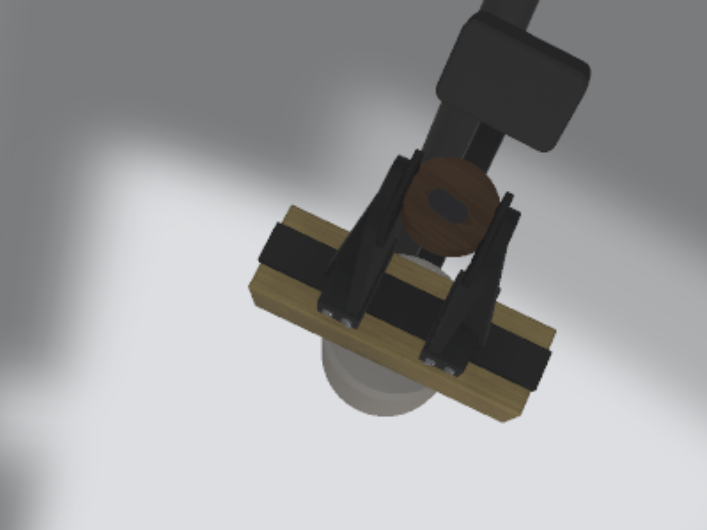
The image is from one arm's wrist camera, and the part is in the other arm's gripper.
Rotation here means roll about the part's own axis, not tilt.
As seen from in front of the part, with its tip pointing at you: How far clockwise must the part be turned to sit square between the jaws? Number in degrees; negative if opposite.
-10.6
